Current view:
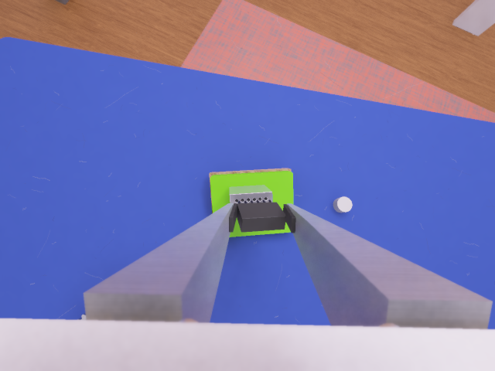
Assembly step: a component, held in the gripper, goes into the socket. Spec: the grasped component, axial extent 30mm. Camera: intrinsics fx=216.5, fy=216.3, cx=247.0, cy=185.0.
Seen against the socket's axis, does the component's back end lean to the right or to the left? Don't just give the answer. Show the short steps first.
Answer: Leading end at (254, 204)
30 mm back along its center line: (264, 224)
If it were straight, that would be at (259, 214)
The difference has a component of 4.8 px to the right
At about 1.45 px/mm, that's 4.8 / 1.45 = 3.3 mm
Its back end leans asin(3.3 / 30) = 6° that way, so its leading end points to the left
Final answer: Right
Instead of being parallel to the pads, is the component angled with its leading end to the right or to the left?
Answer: Left
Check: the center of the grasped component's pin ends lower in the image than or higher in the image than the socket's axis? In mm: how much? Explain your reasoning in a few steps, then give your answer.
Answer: Leading end at (254, 204), socket at (251, 202)
Gap along the axis ≈ 11.7 mm
Pushed straight in, it lands at (252, 201)
Its miss has a component of 1.5 px toward the top of the picture
Scale that way ≈ 1.13 px/mm
Offset = 1.5 / 1.13 = 1.3 mm
Final answer: Higher, 1.3 mm
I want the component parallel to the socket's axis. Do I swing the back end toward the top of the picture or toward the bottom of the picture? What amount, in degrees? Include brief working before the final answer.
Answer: Leading end at (254, 204)
30 mm back along its center line: (264, 224)
If it were straight, that would be at (259, 214)
The difference has a component of 10.4 px toward the bottom of the picture
At about 1.41 px/mm, that's 10.4 / 1.41 = 7.4 mm
Its back end leans asin(7.4 / 30) = 14° that way, so its leading end points toward the top of the picture
Final answer: Up, 14°
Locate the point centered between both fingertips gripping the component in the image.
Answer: (260, 209)
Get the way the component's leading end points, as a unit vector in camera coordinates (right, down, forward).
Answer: [-0.20, -0.38, 0.90]
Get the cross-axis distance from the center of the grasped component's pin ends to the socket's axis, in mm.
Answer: 1.7 mm
